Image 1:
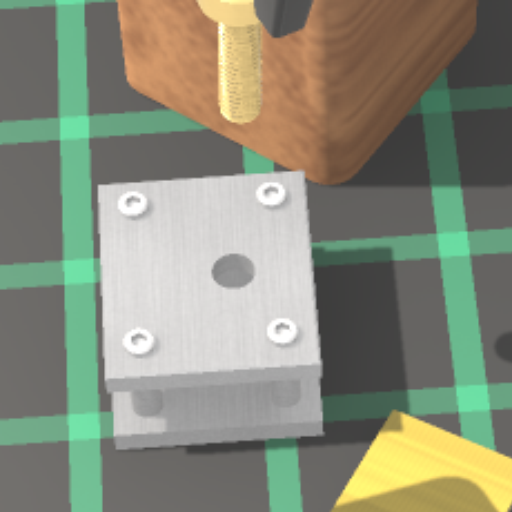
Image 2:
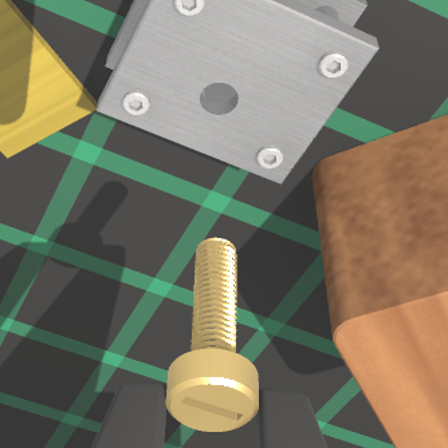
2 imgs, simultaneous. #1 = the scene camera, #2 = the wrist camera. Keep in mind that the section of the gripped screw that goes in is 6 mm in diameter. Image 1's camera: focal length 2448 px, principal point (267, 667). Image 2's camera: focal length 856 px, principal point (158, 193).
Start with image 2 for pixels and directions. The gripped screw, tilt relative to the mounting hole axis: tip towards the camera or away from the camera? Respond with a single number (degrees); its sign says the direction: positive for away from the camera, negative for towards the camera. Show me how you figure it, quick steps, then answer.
Tip at (216, 250)
20 mm back along its center line: (213, 362)
If it were straight, that would be at (215, 359)
The difference has a component of 3.5 px away from the camera
At about 5.01 px/mm, that's 3.5 / 5.01 = 0.7 mm
Its back end leans asin(0.7 / 20) = 2° that way, so its tip points towards the camera
So: -2

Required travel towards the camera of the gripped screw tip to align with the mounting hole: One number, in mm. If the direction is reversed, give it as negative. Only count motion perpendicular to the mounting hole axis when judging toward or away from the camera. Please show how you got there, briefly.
Image 2: tip at (216, 250), mounting hole at (219, 99)
Image 1: tip at (240, 108), mounting hole at (233, 271)
Let g be the gap along the axis, d the offset away from image 2's camera, and s the offset to the right in image 2
s ≈ -0.2 mm
In image 2 it looks 22.0 mm out along the axis: 0.55 g + 0.83 d = 22.0
In image 1 it looks 2.7 mm across the axis (right is positive): 0.9 d - 0.44 s = 2.7
Solving: g = 35.6 mm, d = 2.9 mm
So: 2.9

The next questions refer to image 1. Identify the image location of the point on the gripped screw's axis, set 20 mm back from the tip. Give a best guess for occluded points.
(239, 6)

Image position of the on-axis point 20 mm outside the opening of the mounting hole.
(227, 186)

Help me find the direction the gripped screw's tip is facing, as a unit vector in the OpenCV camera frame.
[0.00, 0.49, 0.87]

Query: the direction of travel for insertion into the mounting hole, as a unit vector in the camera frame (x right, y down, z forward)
[0.04, 0.48, 0.88]

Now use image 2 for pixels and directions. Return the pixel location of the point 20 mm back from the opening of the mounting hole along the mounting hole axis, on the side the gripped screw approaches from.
(218, 169)

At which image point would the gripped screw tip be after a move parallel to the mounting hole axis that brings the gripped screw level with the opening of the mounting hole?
(217, 112)

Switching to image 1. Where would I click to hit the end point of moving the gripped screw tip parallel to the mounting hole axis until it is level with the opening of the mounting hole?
(250, 264)

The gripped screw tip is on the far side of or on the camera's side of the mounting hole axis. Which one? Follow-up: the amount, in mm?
far side, 1.1 mm

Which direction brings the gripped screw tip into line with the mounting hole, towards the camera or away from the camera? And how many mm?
towards, 1.1 mm
